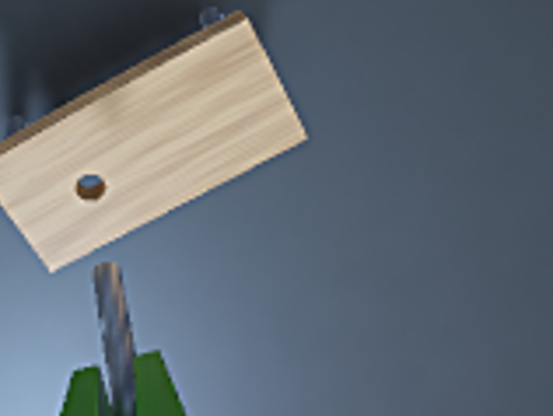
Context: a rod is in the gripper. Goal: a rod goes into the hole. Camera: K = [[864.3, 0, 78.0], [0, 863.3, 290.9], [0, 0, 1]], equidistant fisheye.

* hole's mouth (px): (90, 188)
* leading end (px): (106, 272)
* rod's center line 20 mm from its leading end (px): (120, 352)
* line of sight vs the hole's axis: 27 deg
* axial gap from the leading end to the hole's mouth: 19.3 mm
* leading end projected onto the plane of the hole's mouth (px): (100, 221)
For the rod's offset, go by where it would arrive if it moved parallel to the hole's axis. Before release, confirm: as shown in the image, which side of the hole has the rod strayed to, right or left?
Right
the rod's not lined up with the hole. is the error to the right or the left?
to the right
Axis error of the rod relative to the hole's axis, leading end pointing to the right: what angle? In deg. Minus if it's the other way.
-2
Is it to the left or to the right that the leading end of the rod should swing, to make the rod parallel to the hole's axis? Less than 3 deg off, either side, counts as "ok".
ok
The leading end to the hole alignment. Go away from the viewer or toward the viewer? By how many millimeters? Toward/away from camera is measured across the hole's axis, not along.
8.1 mm toward
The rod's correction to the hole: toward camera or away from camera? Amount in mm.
Toward camera, 8.1 mm.
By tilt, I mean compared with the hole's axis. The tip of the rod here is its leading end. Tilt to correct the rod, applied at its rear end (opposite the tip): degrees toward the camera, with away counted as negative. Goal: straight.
12°
